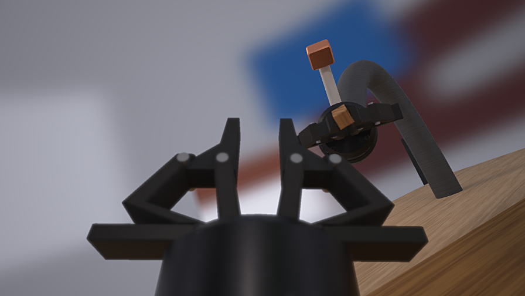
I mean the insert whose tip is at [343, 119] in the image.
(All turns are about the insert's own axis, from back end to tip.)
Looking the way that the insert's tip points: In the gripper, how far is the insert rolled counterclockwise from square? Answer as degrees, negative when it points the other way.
-13
